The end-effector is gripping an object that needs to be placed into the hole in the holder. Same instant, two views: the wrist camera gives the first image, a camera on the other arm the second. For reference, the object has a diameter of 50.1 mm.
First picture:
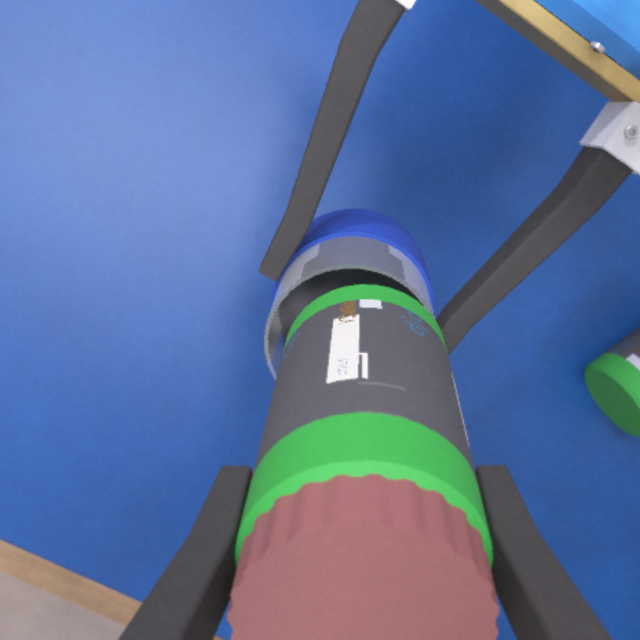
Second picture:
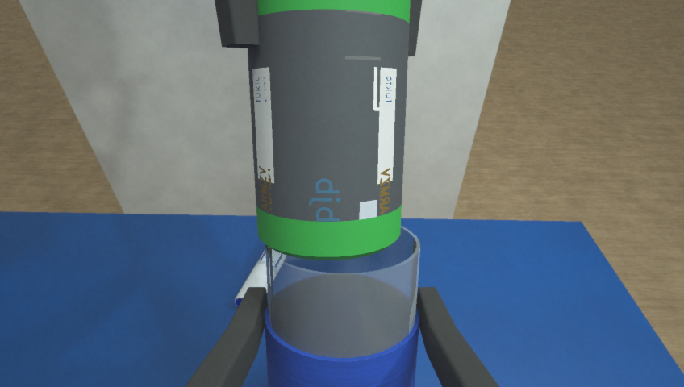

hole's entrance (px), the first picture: (351, 346)
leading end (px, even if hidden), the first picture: (365, 355)
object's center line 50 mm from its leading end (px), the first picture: (364, 455)
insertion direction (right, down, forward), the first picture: [0.00, -0.40, 0.92]
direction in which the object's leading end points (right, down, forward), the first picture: [0.01, -0.42, 0.91]
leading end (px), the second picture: (329, 233)
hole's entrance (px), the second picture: (342, 239)
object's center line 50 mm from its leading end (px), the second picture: (328, 88)
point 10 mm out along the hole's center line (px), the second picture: (343, 212)
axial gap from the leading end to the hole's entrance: 2.4 mm
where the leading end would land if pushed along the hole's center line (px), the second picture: (329, 239)
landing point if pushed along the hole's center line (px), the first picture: (365, 352)

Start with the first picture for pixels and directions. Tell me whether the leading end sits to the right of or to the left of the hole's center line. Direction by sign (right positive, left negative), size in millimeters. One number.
4.4

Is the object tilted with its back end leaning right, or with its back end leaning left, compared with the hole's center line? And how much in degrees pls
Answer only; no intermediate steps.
0°

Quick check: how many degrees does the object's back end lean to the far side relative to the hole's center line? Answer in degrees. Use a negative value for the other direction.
1

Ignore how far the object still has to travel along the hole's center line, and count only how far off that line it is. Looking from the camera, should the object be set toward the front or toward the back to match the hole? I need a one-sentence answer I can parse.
It should be set toward the front.

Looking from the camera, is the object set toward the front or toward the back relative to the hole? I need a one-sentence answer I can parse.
It is set toward the back.

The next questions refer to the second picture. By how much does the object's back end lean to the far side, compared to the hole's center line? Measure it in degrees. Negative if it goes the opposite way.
1

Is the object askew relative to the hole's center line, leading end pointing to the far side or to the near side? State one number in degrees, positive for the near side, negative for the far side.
1
